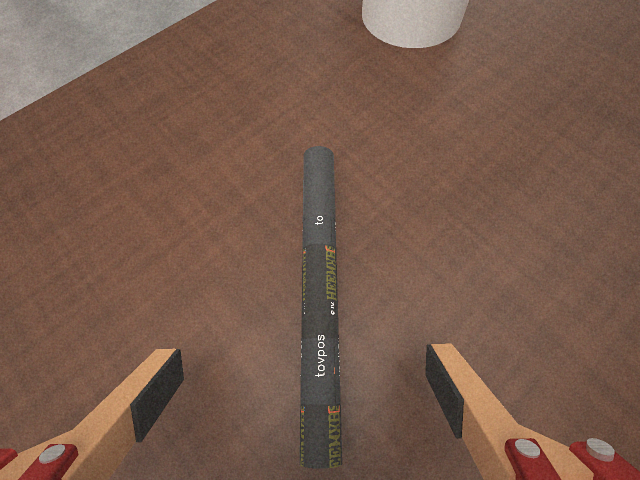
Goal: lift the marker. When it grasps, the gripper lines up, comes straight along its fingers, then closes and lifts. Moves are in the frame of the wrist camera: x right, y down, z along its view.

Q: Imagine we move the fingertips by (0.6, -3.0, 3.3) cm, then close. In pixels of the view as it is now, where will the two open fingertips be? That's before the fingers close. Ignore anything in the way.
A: (223, 273) and (415, 268)

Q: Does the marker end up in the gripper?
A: Yes

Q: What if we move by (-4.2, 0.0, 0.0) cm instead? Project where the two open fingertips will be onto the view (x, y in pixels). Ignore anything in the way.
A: (66, 364) and (307, 359)

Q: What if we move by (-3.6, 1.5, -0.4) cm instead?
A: (73, 410) and (324, 406)

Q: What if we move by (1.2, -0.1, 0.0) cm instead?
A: (215, 361) and (458, 357)

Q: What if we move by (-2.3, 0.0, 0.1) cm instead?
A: (120, 363) and (361, 359)
